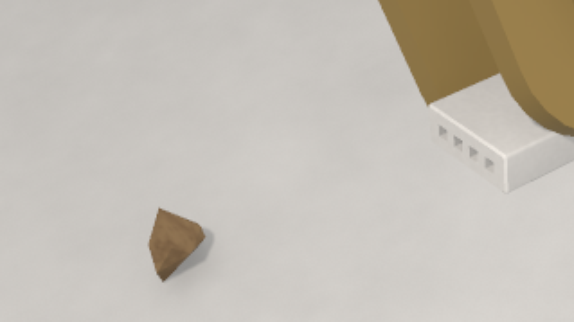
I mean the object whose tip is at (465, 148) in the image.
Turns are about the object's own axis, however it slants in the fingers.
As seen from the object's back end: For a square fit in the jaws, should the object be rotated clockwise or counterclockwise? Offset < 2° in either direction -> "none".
clockwise
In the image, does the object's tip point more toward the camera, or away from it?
toward
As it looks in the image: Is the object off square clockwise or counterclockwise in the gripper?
clockwise
